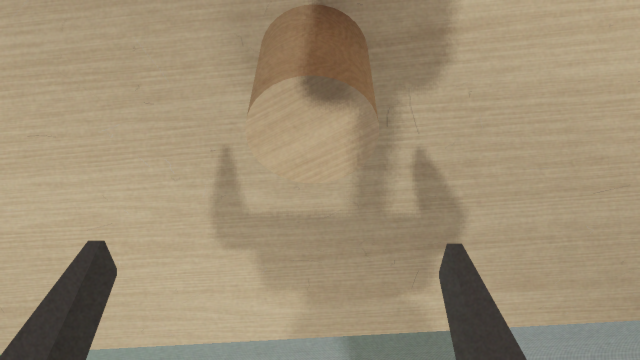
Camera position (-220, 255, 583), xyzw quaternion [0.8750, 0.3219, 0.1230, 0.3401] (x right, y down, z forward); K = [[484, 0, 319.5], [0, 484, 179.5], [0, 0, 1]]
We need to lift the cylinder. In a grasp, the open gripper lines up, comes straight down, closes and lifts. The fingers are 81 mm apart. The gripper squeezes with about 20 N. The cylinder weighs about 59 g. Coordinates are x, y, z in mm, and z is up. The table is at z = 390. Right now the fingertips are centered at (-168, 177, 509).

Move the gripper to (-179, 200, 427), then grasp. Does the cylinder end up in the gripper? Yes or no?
No
